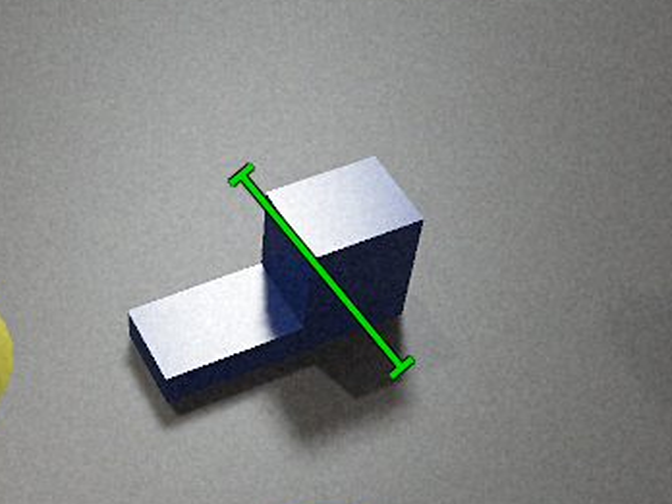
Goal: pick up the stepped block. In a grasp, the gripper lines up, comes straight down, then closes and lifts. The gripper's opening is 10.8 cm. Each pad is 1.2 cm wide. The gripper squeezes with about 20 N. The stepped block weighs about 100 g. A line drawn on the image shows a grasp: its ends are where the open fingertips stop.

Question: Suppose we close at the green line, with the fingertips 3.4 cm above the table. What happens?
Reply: It's held firmly, and lifts cleanly.
